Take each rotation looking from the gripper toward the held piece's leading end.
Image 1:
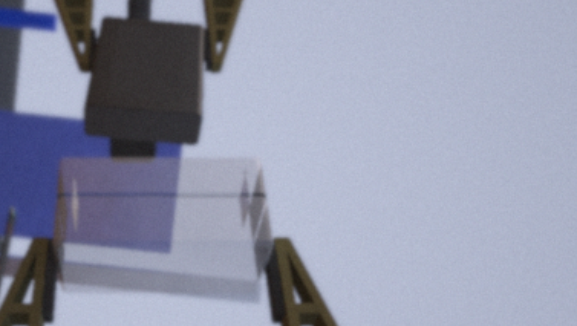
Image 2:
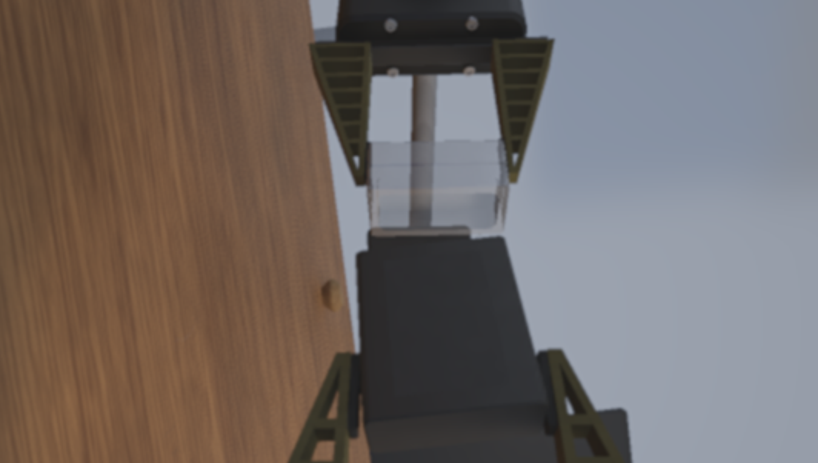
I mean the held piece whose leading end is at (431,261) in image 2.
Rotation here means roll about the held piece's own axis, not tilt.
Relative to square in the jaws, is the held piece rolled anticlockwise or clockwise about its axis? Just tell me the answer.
Anticlockwise
